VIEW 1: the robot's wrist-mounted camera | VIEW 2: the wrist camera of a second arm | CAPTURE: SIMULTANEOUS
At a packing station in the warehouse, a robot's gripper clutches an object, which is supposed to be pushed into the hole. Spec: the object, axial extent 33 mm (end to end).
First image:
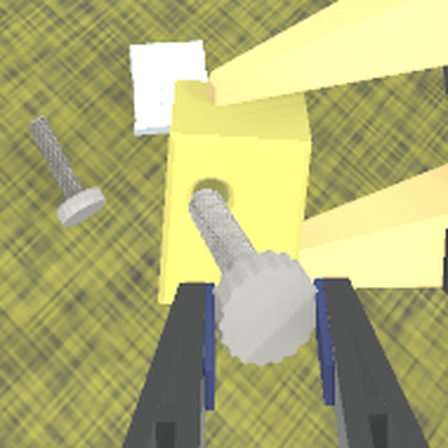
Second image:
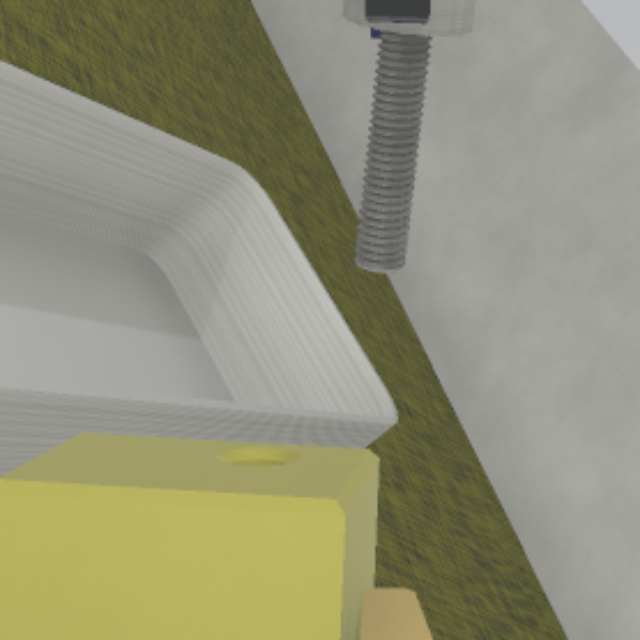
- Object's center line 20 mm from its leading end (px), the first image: [242, 267]
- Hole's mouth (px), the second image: [259, 456]
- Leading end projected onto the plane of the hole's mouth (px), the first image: [207, 139]
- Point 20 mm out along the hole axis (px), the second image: [268, 274]
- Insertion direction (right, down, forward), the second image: [-0.04, 0.99, -0.12]
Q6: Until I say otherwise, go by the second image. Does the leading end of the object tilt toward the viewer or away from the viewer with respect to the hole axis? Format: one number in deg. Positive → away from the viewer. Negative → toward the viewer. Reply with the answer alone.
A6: 17
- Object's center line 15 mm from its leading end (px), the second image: [394, 137]
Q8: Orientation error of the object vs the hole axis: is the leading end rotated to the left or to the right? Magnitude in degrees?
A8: 3 deg left
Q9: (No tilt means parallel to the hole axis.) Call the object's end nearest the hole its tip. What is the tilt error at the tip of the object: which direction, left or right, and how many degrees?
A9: Left, 3°
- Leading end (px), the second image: [379, 264]
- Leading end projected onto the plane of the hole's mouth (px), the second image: [371, 460]
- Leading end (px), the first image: [205, 204]
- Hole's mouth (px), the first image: [210, 198]
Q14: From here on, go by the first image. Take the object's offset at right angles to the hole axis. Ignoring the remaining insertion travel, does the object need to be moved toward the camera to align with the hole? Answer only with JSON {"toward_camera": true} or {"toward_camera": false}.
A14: {"toward_camera": false}
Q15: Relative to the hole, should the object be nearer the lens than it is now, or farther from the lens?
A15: Farther
